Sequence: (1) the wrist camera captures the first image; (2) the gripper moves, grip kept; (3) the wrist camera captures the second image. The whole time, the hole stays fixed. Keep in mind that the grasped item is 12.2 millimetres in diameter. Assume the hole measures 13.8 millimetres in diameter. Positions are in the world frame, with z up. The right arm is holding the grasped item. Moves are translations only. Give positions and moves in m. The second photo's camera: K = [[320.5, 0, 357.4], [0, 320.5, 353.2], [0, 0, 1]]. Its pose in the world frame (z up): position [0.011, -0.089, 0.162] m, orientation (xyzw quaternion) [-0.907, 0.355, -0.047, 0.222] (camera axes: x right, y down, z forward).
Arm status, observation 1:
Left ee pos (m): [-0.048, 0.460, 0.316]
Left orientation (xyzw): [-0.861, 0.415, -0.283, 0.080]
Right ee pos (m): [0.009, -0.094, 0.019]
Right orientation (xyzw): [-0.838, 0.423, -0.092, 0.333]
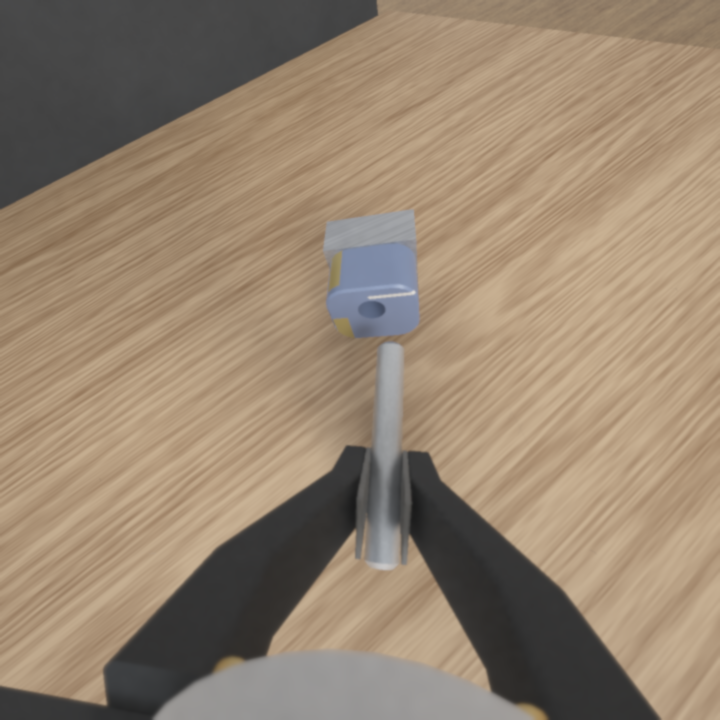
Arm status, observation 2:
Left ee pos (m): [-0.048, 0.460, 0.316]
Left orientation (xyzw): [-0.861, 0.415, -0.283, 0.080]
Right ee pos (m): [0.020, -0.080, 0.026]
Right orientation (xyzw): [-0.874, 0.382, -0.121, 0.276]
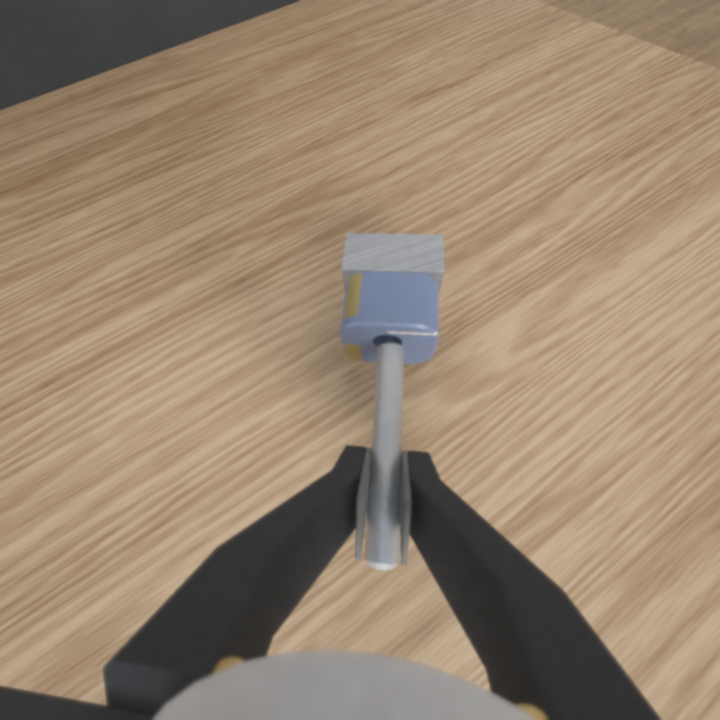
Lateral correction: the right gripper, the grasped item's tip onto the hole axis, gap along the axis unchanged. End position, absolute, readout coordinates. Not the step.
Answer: [0.019, -0.079, 0.025]
